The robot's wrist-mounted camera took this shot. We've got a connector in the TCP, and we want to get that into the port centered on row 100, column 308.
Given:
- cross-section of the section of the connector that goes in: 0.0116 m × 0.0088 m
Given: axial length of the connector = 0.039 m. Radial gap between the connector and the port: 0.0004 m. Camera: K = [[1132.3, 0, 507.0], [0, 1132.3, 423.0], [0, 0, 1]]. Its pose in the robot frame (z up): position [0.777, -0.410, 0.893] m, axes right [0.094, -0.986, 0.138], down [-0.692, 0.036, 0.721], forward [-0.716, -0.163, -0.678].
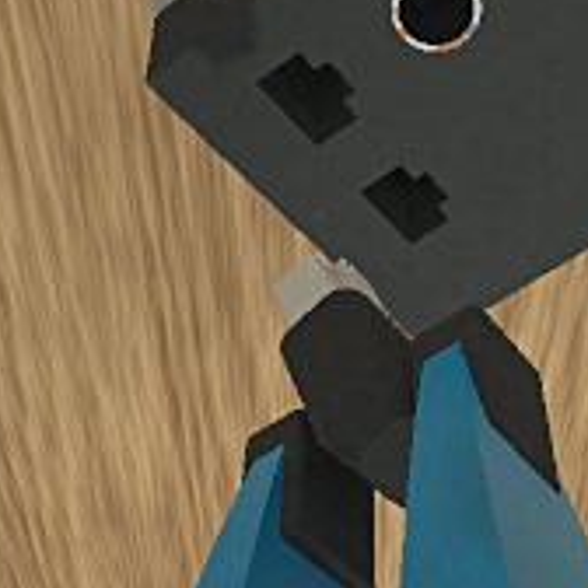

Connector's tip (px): (322, 298)
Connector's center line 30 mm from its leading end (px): (389, 420)
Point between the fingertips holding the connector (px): (391, 407)
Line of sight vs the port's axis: 31°
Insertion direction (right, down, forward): [-0.14, -0.72, 0.68]
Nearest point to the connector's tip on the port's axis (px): (312, 223)
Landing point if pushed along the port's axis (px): (317, 172)

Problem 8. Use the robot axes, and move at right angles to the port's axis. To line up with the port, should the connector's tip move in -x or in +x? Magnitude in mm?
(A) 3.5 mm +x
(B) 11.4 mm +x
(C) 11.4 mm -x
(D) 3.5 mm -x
B

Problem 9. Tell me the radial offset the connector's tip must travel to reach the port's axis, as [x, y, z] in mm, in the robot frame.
[11.4, 0.9, 0.0]

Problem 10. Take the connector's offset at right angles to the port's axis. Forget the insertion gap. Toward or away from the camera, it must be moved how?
Toward the camera

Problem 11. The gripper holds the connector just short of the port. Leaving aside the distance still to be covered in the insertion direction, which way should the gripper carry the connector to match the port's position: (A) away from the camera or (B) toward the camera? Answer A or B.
B

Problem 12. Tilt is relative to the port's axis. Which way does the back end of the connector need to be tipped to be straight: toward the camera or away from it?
The back end needs to be tipped away from the camera.

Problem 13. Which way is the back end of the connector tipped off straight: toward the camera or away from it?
The back end is tipped toward the camera.

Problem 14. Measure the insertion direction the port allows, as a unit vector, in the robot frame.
[0.00, 0.00, -1.00]

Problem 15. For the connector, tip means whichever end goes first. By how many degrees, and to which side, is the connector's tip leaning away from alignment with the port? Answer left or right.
12 degrees, left

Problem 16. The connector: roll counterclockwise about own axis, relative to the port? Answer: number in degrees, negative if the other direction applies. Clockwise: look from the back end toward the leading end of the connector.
0

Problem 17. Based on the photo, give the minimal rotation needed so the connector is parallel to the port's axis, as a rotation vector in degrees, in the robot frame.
[-12, -14, 0]

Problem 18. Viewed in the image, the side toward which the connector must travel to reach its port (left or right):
Left
